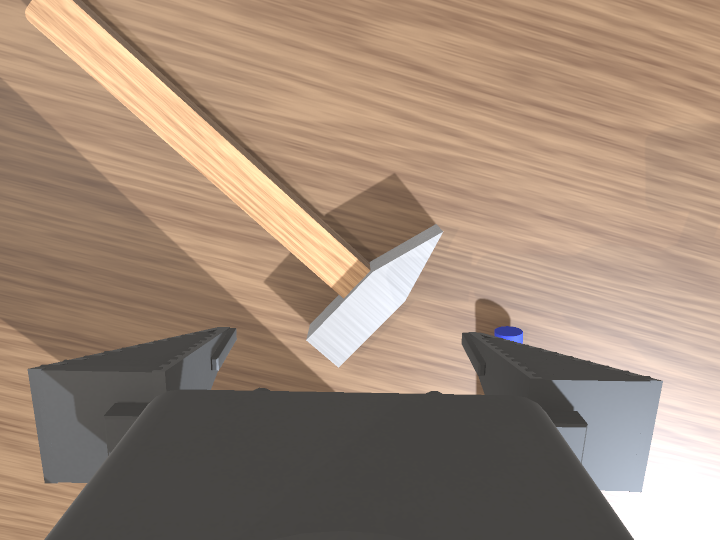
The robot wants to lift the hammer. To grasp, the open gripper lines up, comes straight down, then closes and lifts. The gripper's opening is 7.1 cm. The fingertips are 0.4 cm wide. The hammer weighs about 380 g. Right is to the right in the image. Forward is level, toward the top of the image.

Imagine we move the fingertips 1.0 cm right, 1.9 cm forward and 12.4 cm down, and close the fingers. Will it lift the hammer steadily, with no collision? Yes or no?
No
